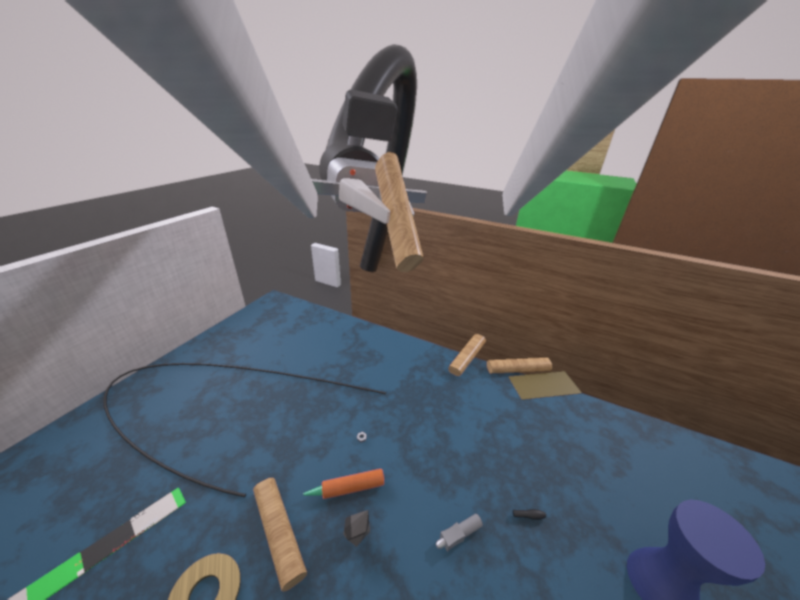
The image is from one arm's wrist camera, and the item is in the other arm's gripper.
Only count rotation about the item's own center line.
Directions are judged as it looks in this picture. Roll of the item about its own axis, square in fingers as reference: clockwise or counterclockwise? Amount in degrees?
clockwise, 13.5°

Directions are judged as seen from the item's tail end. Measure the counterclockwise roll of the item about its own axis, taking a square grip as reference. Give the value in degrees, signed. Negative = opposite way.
13.5

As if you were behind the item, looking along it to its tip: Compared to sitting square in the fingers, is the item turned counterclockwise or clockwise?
counterclockwise
